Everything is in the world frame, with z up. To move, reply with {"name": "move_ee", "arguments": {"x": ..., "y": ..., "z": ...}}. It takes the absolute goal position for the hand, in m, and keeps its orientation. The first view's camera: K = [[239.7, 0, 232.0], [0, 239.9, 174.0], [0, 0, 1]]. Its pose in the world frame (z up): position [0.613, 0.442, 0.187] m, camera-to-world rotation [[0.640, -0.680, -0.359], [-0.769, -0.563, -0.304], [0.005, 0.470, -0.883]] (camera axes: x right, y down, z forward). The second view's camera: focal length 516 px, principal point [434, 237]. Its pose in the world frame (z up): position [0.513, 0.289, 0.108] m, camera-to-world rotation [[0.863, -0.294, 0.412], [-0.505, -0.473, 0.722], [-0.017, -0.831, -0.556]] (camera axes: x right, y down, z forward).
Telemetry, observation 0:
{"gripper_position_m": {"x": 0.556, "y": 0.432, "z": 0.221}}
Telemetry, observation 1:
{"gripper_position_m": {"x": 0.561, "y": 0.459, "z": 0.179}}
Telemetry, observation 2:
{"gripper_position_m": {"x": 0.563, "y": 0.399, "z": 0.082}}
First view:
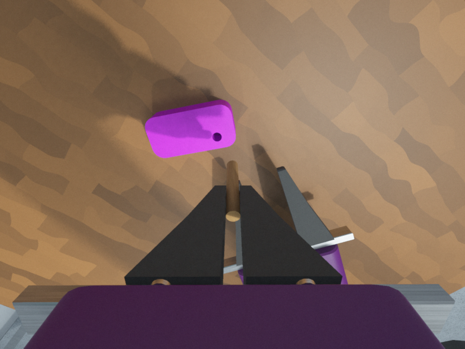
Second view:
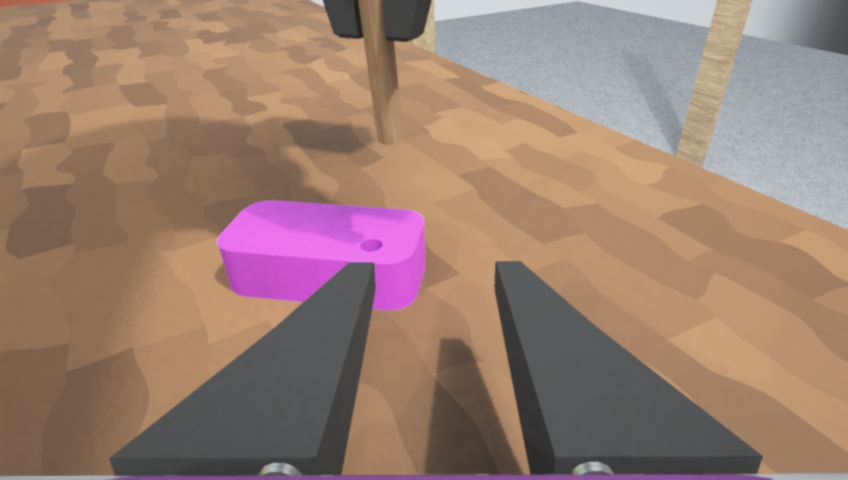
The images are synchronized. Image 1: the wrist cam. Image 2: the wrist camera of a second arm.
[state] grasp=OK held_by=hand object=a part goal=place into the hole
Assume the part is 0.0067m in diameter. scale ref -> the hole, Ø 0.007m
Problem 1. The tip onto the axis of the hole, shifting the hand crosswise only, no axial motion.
{"name": "move_ee", "arguments": {"x": 0.559, "y": 0.410, "z": 0.082}}
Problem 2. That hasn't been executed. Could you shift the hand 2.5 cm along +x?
{"name": "move_ee", "arguments": {"x": 0.588, "y": 0.399, "z": 0.082}}
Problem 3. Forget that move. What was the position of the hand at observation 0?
{"x": 0.556, "y": 0.432, "z": 0.221}
